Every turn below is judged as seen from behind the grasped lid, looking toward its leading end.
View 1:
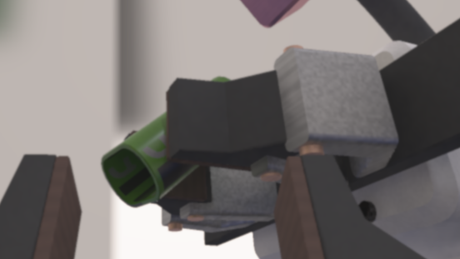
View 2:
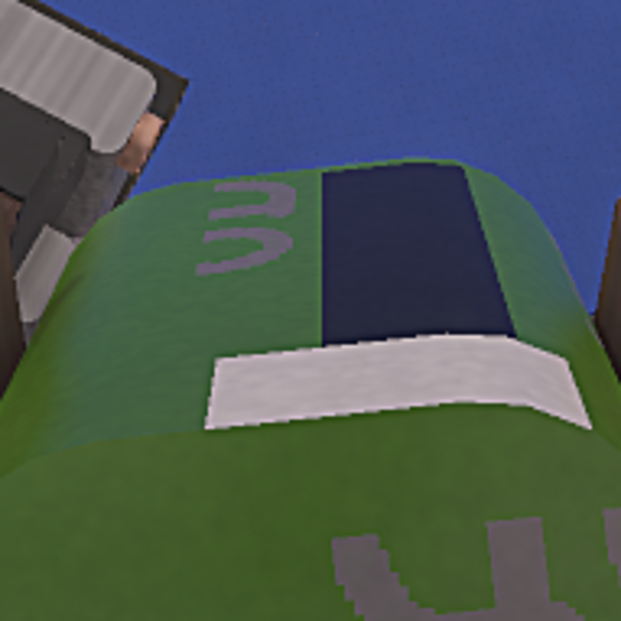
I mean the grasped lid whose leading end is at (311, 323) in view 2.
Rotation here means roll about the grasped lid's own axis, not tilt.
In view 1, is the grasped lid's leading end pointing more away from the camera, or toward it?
Toward

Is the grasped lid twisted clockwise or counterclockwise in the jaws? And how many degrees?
7° counterclockwise

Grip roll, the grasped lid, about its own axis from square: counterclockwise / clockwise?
Counterclockwise
